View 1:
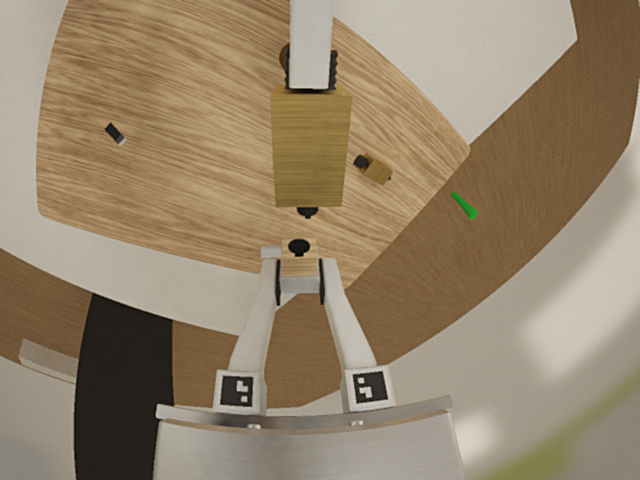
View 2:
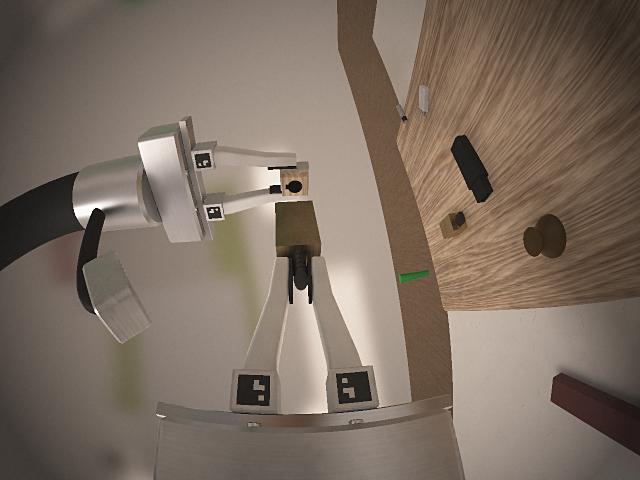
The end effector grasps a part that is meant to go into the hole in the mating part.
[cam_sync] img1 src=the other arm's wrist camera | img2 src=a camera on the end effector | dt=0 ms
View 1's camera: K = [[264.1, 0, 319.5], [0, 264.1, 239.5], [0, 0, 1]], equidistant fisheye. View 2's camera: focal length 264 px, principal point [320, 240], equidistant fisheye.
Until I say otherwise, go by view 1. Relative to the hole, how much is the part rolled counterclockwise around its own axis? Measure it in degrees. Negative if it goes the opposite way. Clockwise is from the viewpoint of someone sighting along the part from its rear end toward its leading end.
0
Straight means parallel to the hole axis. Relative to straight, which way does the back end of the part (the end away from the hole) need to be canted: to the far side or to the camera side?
Camera side
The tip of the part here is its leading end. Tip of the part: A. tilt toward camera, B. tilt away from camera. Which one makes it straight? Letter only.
B
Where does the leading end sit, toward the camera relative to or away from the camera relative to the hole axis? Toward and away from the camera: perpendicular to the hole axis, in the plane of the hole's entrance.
Toward
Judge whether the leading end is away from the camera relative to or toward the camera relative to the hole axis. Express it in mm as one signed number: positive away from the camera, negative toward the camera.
-1.8
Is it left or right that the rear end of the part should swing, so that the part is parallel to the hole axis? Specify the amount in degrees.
0 deg
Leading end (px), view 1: [307, 210]
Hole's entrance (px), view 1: [299, 246]
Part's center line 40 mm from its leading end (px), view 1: [309, 119]
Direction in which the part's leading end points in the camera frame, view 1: [-0.04, 0.75, 0.66]
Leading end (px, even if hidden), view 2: [293, 208]
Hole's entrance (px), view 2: [294, 186]
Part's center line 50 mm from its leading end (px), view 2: [298, 259]
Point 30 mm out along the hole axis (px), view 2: [296, 209]
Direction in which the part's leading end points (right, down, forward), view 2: [-0.14, -0.66, 0.74]
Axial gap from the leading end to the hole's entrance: 23.3 mm
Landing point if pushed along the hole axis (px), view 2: [292, 191]
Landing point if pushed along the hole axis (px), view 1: [306, 248]
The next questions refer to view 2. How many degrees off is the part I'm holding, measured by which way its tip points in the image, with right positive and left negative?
-2°
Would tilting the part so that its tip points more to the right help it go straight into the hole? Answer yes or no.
yes
